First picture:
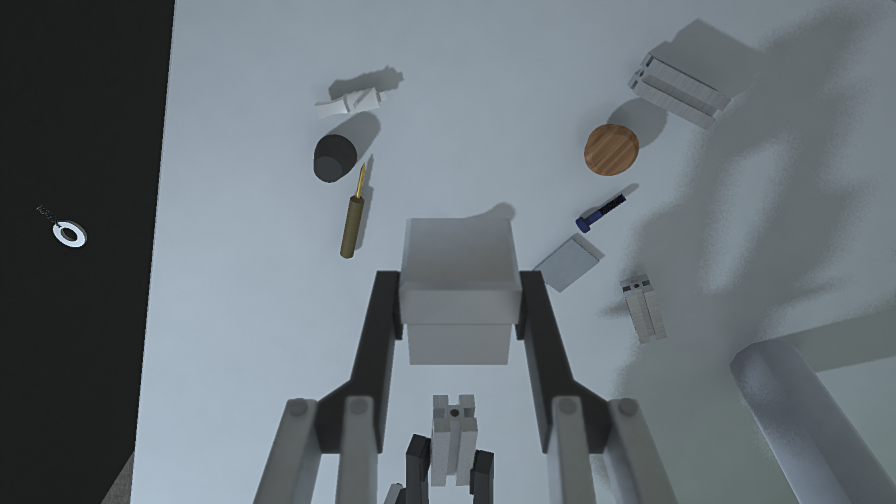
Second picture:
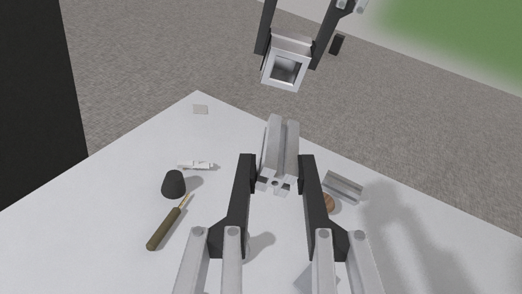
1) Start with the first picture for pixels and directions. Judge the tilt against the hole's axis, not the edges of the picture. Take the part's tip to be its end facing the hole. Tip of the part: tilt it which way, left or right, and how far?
3° to the left
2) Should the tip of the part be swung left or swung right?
It should be swung left.
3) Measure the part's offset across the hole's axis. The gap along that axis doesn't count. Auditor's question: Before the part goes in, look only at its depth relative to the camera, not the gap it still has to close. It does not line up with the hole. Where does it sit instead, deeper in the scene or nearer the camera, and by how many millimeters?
Deeper in the scene, 7.6 mm
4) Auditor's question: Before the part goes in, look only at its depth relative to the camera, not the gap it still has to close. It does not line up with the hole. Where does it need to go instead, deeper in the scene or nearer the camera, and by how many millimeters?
Nearer the camera, 7.6 mm
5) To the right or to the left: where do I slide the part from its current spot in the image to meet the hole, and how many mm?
To the right, 0.8 mm
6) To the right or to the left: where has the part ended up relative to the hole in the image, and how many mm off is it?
To the left, 0.8 mm
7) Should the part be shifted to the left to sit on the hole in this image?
No
